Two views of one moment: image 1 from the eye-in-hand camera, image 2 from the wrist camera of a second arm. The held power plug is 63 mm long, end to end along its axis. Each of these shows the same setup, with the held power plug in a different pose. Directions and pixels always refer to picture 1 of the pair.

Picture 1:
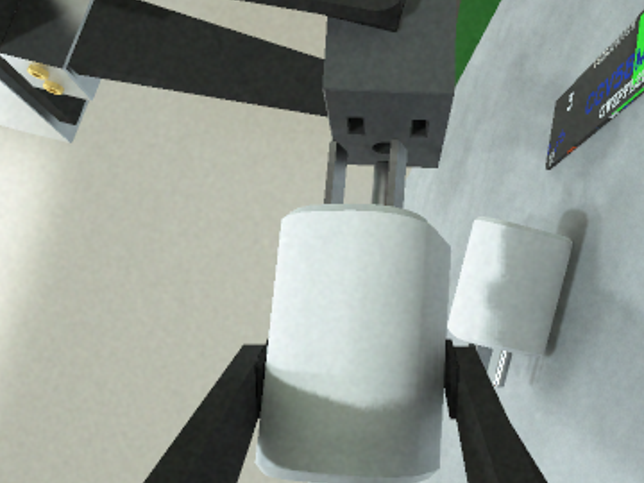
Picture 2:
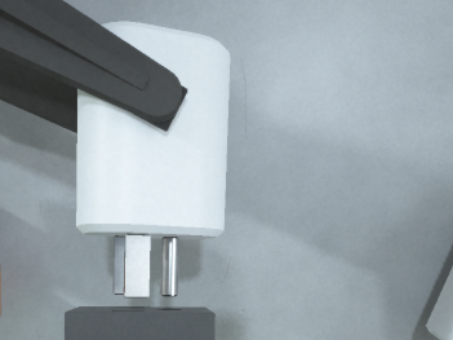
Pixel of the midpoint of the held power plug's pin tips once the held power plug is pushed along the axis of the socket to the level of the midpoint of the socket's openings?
[377, 137]
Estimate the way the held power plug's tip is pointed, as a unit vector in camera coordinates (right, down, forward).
[0.07, -0.97, 0.22]
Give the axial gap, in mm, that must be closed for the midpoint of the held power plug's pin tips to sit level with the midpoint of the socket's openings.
3.6 mm

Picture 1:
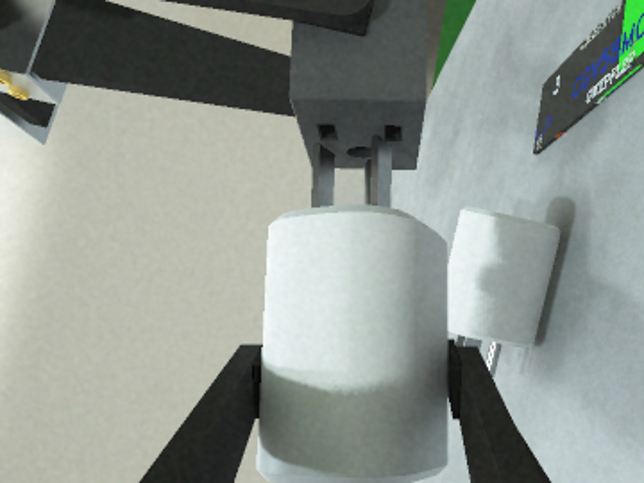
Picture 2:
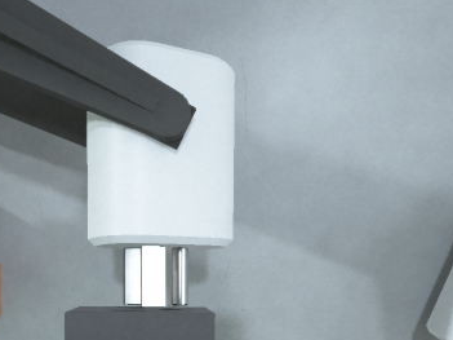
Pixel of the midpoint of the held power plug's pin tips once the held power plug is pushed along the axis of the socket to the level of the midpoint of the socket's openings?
[363, 148]
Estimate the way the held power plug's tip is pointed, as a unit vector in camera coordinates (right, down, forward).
[0.01, -0.98, 0.20]
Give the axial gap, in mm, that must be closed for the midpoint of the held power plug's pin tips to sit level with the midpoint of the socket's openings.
0.9 mm
